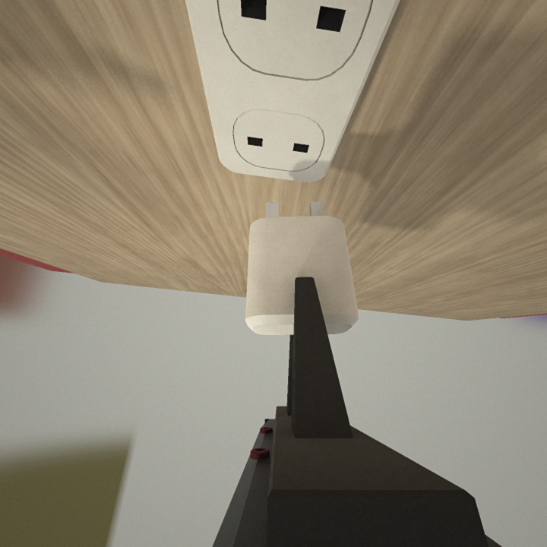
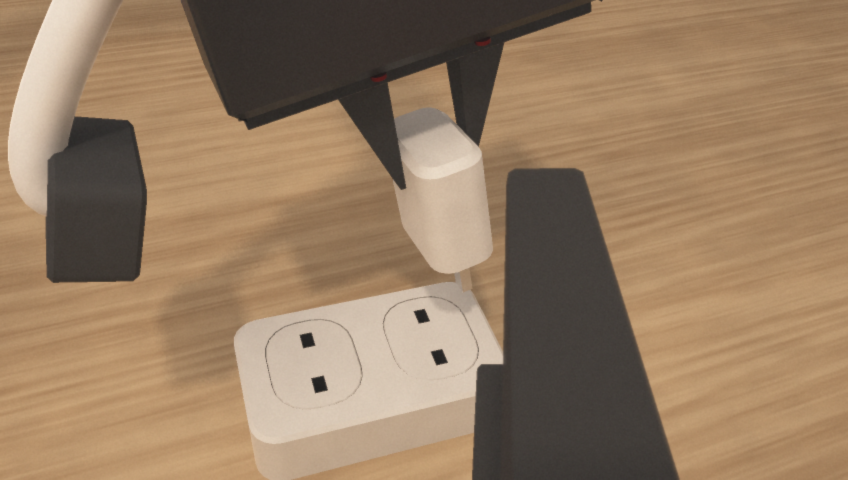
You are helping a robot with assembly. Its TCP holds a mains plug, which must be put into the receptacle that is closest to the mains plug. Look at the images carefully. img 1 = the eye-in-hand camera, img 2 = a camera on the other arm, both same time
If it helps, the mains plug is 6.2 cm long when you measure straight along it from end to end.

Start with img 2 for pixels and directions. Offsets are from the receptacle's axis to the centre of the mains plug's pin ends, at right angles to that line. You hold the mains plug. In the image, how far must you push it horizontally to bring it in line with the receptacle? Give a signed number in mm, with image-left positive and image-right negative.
+6.0 mm

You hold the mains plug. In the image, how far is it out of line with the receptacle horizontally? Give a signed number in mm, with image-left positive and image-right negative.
-6.0 mm

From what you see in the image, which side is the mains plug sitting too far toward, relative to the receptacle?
The right

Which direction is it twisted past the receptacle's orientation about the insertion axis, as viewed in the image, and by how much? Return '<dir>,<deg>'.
counterclockwise,5

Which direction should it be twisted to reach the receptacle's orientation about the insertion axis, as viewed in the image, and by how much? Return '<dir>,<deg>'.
clockwise,5

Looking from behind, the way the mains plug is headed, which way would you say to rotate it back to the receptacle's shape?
Clockwise.

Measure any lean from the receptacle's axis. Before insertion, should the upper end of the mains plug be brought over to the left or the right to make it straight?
right

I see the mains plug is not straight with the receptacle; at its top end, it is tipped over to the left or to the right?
It is tipped to the left.

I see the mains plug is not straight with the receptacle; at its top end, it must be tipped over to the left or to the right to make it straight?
It must be tipped to the right.

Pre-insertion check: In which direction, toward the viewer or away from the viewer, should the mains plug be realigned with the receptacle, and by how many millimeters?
Toward the viewer, 14.9 mm

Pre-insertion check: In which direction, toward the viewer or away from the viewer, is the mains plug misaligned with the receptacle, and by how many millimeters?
Away from the viewer, 14.9 mm
